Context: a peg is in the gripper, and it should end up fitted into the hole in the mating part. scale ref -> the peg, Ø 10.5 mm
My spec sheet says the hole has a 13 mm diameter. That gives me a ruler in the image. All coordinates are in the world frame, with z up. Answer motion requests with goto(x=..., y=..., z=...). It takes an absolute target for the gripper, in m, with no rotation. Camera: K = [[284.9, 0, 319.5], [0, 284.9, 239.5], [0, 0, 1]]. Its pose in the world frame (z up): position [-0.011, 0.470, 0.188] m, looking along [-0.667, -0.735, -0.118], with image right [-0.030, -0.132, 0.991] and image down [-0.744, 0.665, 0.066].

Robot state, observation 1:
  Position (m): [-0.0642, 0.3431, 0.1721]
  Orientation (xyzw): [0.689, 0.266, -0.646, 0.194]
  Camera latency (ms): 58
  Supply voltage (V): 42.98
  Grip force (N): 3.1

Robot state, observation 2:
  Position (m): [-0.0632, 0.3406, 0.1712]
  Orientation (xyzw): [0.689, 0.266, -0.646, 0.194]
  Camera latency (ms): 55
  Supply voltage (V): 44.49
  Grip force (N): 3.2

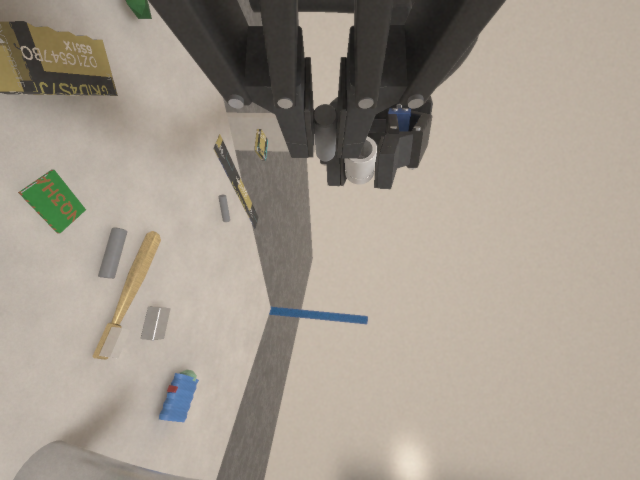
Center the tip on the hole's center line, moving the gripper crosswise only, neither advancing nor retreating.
goto(x=-0.0611, y=0.3376, z=0.1901)
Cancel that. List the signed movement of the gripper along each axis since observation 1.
[0.0010, -0.0025, -0.0009]
